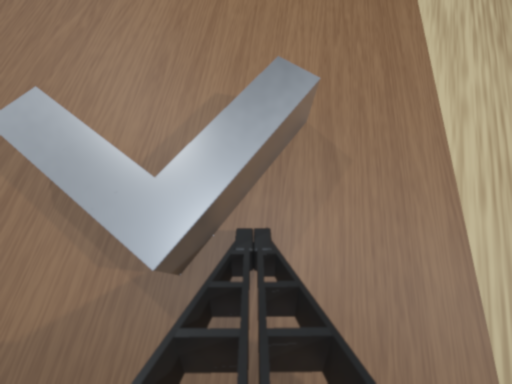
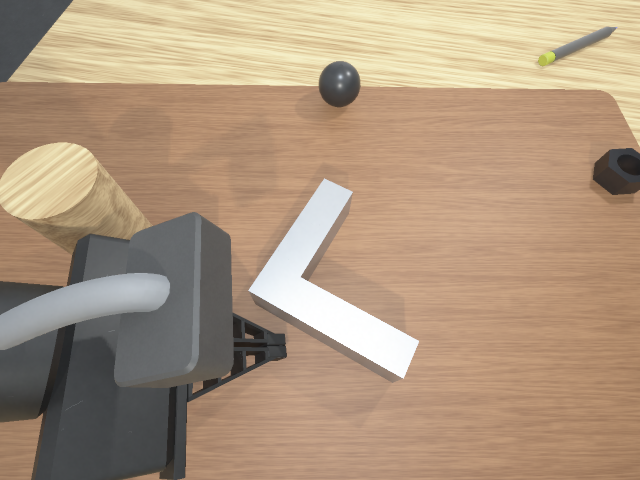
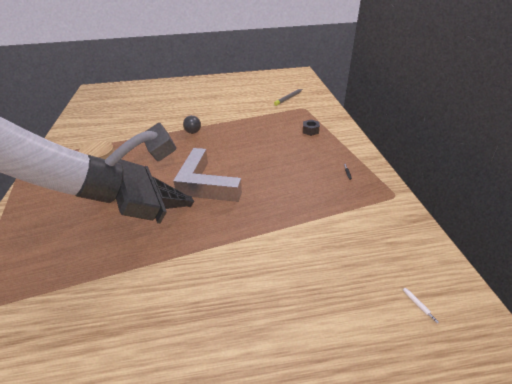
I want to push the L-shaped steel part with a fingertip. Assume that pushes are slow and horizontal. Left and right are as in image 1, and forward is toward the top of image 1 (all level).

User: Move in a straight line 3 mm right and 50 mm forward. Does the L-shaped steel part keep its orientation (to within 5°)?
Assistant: No.
